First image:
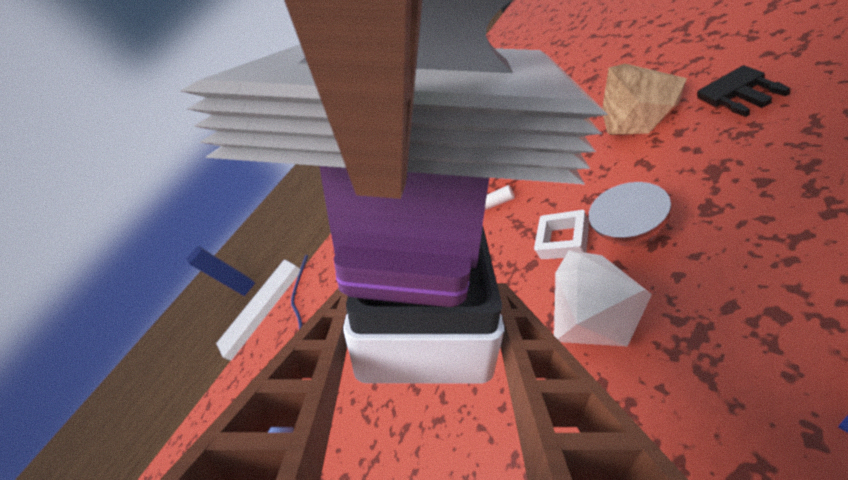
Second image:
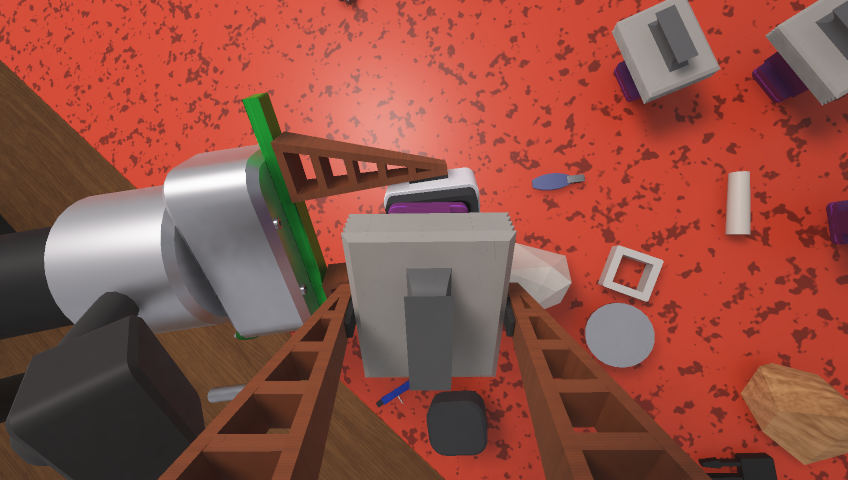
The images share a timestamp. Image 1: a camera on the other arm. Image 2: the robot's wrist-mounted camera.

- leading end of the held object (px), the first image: (409, 261)
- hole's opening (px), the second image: (435, 239)
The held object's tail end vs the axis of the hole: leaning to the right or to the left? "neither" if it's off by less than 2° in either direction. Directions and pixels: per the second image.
neither
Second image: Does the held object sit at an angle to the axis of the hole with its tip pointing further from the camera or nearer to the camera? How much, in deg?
nearer, 1°
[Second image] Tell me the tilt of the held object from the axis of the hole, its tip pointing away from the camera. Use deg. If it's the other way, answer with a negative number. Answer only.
-1
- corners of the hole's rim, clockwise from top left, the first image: (373, 227), (474, 227), (490, 303), (357, 303)
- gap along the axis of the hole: 1.6 mm
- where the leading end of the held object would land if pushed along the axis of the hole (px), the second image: (428, 232)
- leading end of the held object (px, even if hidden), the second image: (428, 234)
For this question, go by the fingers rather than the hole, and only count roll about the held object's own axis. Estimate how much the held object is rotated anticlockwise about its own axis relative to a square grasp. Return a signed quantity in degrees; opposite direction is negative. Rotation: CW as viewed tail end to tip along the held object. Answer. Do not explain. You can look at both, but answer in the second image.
0
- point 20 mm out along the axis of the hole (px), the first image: (424, 196)
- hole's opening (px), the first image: (424, 260)
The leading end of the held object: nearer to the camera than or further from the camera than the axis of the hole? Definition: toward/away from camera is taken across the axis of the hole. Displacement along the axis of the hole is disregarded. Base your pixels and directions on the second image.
nearer
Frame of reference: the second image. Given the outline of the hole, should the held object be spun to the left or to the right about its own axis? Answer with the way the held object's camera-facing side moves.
left
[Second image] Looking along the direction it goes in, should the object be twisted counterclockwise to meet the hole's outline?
Yes.
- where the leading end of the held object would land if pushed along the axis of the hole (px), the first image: (409, 266)
